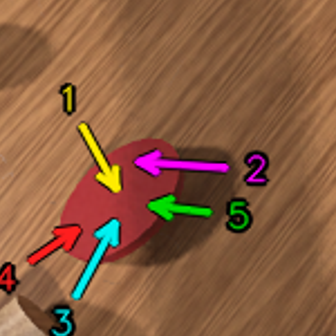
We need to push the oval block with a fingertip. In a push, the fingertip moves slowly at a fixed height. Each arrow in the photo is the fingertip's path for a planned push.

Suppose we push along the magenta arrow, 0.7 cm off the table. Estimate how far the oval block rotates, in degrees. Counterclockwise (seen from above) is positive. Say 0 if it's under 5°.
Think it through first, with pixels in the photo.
The push goes from (225, 167) to (139, 161).
In the photo, it goes mostly left.
The center of mass is at (124, 201).
The push's line passes above the center of mass.
Pushing left, above the center of mass, turns it counterclockwise.
Answer: 30
